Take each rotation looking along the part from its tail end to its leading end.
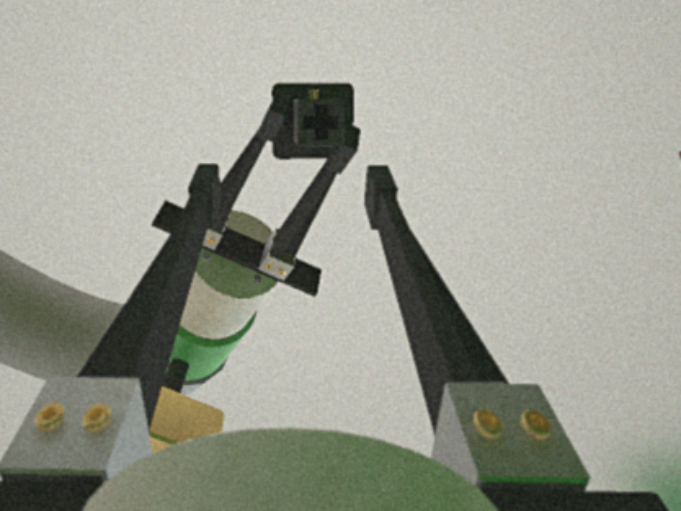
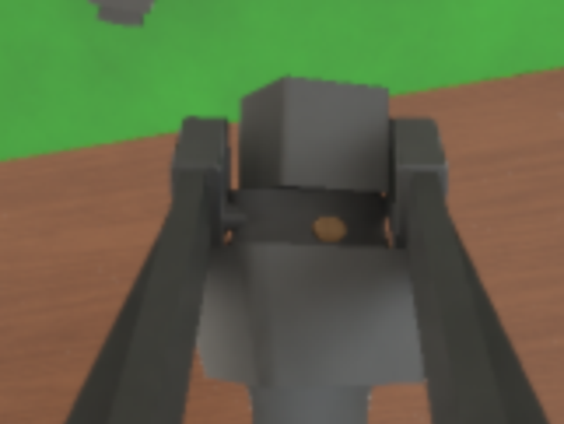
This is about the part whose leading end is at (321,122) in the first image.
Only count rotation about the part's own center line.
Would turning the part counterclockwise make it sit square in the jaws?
Yes
